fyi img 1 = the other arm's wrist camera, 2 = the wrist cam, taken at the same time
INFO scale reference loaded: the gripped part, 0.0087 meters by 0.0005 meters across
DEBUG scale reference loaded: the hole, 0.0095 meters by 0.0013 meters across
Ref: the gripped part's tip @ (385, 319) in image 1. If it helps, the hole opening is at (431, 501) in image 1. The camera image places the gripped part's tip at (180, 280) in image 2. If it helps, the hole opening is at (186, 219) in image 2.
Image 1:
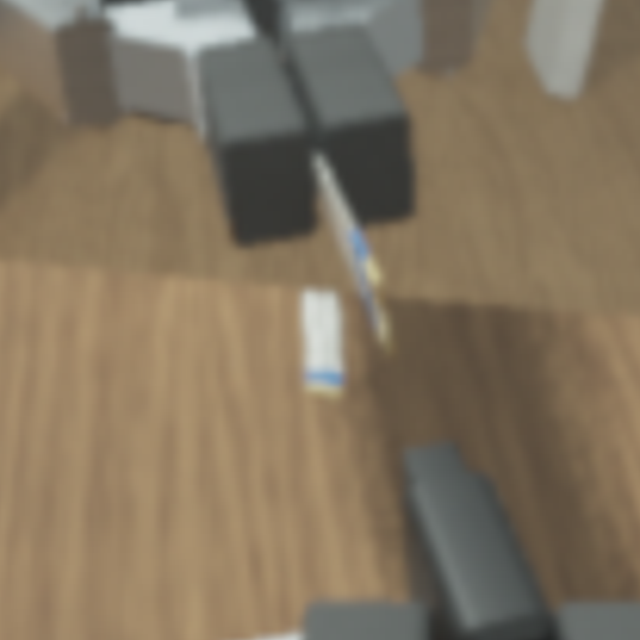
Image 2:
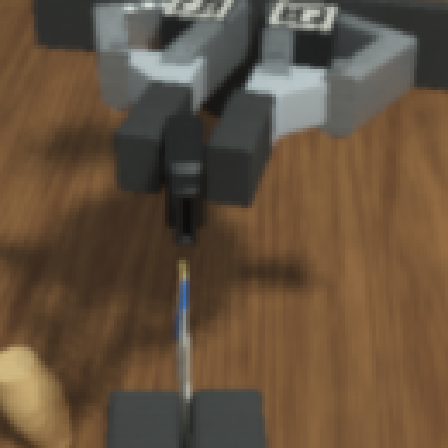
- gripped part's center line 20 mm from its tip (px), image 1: (339, 221)
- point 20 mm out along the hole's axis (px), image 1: (377, 367)
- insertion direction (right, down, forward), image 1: [0.23, 0.46, -0.86]
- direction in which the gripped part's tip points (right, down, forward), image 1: [0.24, 0.42, -0.88]
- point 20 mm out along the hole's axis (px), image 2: (187, 298)
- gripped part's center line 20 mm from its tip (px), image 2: (183, 380)
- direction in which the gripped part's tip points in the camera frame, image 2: [0.01, -0.61, 0.79]
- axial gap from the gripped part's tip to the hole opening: 20.8 mm
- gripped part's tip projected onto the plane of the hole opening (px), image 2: (178, 199)
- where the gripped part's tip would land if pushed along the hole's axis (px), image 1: (442, 456)
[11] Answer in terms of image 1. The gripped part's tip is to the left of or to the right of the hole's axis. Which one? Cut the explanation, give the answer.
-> right
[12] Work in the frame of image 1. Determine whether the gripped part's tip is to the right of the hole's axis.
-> yes
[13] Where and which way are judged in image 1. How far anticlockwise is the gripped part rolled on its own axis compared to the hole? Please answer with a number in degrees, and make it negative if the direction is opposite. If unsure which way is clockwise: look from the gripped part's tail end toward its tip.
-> -7
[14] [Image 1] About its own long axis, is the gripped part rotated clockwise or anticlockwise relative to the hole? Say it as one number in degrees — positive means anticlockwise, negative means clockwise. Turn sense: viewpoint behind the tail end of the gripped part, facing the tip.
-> -7
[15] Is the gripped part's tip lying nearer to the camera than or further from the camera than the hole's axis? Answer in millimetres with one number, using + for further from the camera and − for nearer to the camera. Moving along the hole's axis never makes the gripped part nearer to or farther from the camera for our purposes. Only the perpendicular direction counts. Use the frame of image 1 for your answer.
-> -4.2
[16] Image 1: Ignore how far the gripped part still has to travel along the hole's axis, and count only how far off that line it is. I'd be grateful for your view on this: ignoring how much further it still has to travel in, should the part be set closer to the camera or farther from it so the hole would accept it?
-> farther
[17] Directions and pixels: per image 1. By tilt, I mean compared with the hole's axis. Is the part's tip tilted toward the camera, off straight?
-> Yes.
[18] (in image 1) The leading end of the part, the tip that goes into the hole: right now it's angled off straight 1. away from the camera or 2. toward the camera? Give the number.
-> 2
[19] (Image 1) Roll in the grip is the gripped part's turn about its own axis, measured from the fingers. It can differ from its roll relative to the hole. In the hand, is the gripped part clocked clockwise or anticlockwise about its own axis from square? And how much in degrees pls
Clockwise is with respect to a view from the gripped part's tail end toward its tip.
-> 7° clockwise
